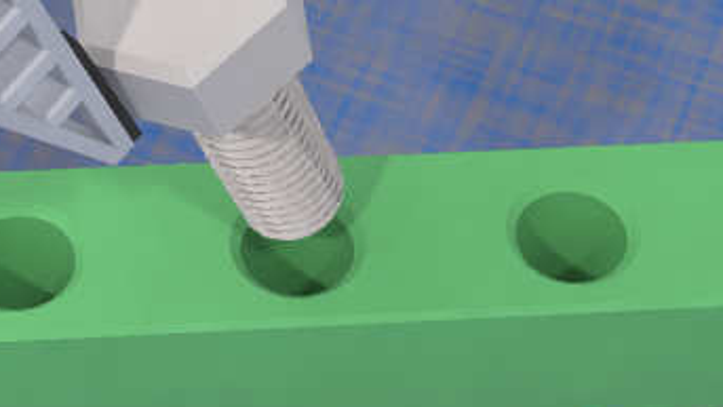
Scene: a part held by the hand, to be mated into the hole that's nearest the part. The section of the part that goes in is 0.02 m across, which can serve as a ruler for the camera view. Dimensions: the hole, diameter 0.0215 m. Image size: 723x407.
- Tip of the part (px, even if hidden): (293, 193)
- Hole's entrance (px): (297, 242)
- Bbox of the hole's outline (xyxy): [240, 197, 354, 289]
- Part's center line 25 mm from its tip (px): (257, 128)
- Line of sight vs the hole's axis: 38 degrees
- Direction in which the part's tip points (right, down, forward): [0.23, 0.22, 0.95]
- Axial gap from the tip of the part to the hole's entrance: 9.2 mm
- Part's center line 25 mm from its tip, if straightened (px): (295, 98)
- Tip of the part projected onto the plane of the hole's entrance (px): (292, 224)
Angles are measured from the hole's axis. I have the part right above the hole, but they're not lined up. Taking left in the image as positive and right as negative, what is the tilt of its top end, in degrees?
15°
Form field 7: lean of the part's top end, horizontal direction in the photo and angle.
Left, 15°
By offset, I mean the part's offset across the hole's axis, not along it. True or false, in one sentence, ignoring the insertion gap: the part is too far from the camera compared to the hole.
True, it is too far from the camera.
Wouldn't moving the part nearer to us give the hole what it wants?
Yes
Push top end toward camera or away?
away
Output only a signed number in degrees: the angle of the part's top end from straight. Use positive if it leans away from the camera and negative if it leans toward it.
-14
